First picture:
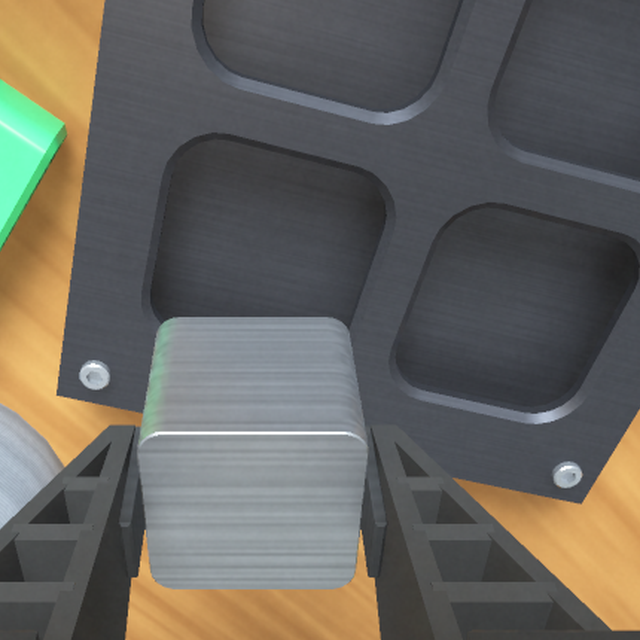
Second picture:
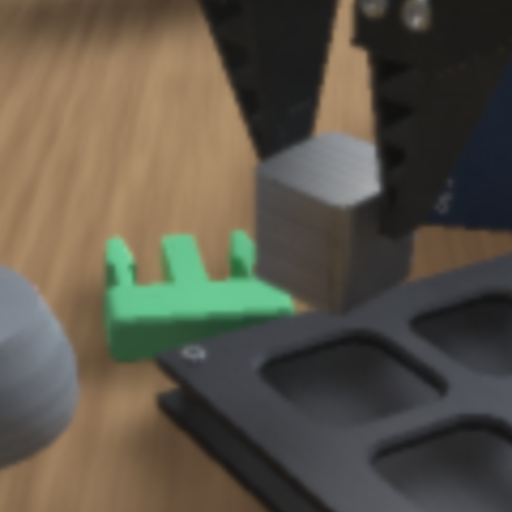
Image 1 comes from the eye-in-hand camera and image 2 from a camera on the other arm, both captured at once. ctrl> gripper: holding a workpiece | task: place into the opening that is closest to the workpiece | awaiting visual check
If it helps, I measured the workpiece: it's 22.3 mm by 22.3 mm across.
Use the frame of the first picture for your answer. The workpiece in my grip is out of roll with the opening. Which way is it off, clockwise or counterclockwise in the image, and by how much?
Counterclockwise, by 14°.
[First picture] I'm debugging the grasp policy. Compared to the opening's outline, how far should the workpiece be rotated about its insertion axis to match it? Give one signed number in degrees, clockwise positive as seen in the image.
14°
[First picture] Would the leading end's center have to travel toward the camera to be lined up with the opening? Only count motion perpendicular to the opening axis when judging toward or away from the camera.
Yes
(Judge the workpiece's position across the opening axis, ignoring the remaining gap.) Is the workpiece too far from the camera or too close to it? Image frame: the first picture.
Too far from the camera, by 7 mm.
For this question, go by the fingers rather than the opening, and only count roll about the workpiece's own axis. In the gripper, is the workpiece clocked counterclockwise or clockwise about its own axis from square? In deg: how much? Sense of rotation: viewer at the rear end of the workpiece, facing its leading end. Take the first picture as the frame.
0°
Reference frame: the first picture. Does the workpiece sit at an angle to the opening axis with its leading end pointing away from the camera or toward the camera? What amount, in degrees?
Toward, 4°
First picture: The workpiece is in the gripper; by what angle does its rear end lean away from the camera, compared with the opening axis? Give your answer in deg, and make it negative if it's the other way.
4
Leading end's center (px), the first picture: (253, 396)
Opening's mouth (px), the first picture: (264, 263)
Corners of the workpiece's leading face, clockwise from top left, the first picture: (154, 316), (351, 316), (338, 465), (167, 465)
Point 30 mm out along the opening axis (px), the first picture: (263, 373)
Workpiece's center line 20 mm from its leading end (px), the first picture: (253, 510)
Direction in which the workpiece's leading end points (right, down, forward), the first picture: [0.00, -0.63, 0.77]
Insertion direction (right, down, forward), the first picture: [0.02, -0.58, 0.81]
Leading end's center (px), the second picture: (331, 274)
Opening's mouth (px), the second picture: (349, 375)
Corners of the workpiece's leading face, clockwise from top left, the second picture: (246, 275), (326, 232), (417, 273), (337, 320)
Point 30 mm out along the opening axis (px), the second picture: (364, 233)
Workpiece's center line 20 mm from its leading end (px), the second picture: (337, 173)
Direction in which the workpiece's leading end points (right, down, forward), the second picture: [0.03, 0.75, 0.66]
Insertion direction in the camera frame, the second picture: [-0.01, 0.79, 0.62]
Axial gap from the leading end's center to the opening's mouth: 24 mm
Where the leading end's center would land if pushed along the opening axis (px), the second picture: (321, 385)
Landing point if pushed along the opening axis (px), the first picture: (255, 308)
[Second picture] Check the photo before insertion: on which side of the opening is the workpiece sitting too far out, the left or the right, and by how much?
The left, 5 mm
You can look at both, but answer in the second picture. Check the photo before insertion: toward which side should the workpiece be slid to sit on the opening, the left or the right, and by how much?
The right, 5 mm
